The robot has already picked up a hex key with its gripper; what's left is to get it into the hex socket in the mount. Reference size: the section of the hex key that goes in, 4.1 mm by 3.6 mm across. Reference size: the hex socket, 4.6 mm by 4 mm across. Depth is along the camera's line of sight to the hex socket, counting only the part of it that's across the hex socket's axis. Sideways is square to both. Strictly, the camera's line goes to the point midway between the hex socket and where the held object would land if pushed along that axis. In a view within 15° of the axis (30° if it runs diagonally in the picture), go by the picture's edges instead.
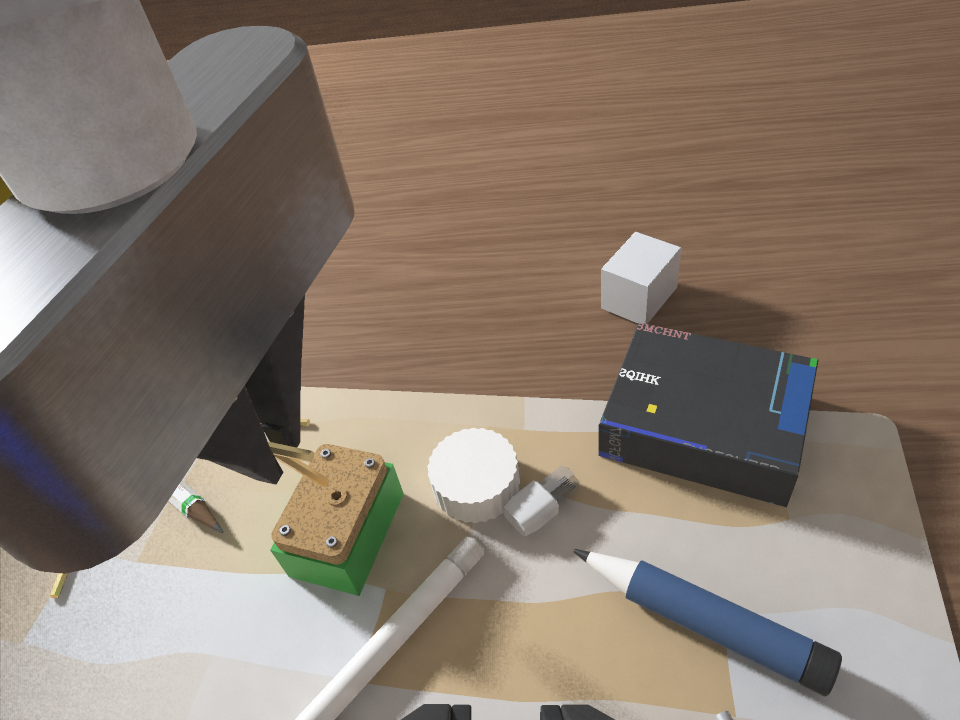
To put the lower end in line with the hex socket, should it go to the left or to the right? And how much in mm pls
1.8 mm right
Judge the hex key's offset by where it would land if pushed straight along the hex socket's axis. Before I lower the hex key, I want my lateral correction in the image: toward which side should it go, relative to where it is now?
The right.
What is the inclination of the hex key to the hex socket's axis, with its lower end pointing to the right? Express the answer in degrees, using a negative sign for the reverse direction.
14
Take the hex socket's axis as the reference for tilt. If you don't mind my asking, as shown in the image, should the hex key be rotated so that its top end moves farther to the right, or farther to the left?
Its top end should move 14° farther to the right.
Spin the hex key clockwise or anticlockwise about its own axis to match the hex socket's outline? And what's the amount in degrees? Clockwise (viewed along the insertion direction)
Unclear from this view: probably between 9° clockwise and 21° anticlockwise. I'd look again from closer, or from another side.
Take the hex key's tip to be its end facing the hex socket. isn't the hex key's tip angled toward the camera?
no
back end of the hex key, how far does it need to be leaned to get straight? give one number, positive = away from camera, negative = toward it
+13°
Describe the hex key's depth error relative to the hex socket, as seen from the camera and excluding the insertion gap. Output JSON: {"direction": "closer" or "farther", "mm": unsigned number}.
{"direction": "closer", "mm": 1.8}
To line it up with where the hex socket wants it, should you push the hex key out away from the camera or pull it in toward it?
Push out
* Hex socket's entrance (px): (336, 495)
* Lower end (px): (324, 482)
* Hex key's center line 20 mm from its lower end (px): (303, 469)
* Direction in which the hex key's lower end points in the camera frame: [0.22, 0.40, 0.89]
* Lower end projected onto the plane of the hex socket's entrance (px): (333, 500)
